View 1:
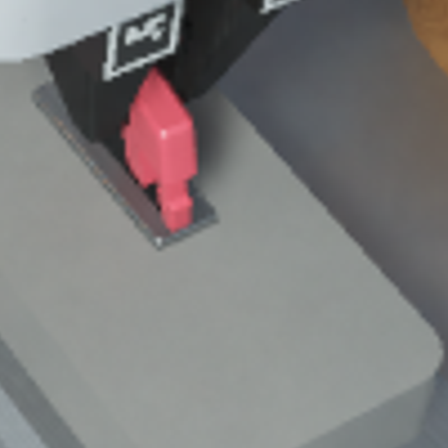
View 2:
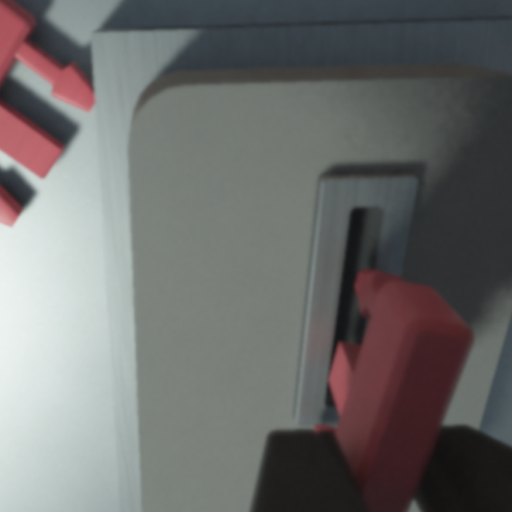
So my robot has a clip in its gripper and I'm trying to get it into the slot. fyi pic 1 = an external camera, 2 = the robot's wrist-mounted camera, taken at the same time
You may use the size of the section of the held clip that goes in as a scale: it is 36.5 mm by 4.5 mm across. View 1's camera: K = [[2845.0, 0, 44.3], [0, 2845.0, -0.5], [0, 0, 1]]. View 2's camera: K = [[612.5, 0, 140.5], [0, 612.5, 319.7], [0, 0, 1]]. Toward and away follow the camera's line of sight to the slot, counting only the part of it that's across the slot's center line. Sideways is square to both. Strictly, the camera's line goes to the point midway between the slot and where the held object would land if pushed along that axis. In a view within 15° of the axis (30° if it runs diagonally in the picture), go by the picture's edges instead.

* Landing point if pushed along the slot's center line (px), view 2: [344, 356]
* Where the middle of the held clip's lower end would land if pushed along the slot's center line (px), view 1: [144, 177]
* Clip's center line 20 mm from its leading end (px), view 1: [137, 103]
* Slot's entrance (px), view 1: [123, 150]
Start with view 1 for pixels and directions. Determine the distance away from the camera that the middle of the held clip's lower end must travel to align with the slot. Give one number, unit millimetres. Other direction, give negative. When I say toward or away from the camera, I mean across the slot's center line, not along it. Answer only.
+6.4
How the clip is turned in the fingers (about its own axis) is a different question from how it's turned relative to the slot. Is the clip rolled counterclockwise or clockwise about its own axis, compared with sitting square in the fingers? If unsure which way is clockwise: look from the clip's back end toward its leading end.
Clockwise
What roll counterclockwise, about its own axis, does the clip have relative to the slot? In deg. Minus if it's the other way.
-9
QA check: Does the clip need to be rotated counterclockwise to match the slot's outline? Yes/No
Yes
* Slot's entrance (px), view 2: [351, 315]
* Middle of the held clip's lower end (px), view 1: [145, 171]
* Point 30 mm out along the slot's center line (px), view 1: [133, 48]
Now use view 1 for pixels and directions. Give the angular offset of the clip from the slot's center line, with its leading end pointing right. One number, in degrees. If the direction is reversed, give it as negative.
+9
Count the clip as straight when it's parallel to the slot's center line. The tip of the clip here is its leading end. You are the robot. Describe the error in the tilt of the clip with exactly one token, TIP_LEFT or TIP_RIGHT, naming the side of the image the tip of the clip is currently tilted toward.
TIP_RIGHT
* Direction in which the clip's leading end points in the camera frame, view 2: [0.14, -0.37, 0.92]
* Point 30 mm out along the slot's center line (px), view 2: [421, 427]
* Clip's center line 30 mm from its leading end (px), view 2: [388, 466]
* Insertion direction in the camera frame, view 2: [0.02, -0.47, 0.88]
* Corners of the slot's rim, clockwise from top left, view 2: [350, 206], [384, 206], [352, 406], [323, 406]
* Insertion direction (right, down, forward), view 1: [-0.05, 0.69, 0.72]
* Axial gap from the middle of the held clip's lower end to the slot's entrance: 1.8 mm
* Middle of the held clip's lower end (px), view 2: [347, 361]
